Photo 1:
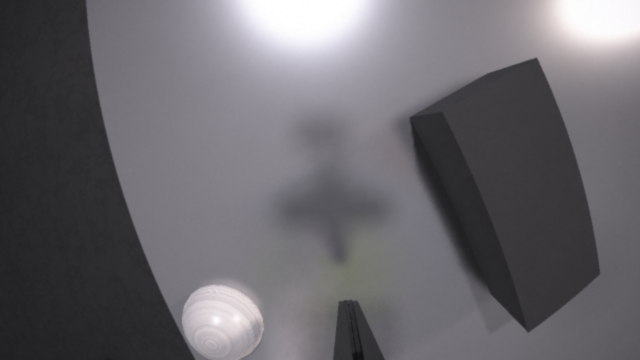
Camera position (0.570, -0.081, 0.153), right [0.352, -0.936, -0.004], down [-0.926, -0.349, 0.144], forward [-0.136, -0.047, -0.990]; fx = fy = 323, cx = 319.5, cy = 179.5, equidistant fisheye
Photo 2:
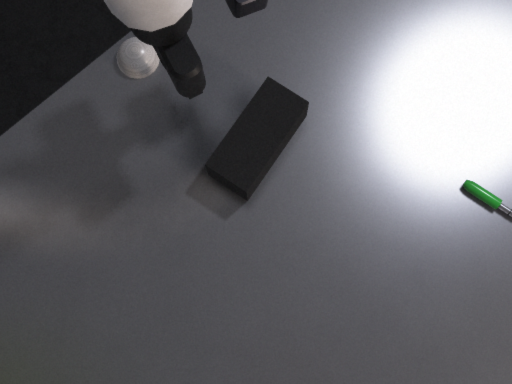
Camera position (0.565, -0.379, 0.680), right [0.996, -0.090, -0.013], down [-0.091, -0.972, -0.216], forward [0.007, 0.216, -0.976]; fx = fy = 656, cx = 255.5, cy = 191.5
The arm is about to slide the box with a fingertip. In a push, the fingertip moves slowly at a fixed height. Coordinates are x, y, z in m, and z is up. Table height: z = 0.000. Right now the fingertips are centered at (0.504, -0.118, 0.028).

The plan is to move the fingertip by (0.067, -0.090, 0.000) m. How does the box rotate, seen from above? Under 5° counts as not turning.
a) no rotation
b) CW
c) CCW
c

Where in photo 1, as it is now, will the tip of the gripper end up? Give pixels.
(559, 230)

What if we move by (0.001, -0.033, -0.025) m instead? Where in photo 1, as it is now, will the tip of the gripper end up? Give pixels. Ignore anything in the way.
(401, 298)

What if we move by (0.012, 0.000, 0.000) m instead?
(358, 284)

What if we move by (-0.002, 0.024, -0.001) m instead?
(295, 293)
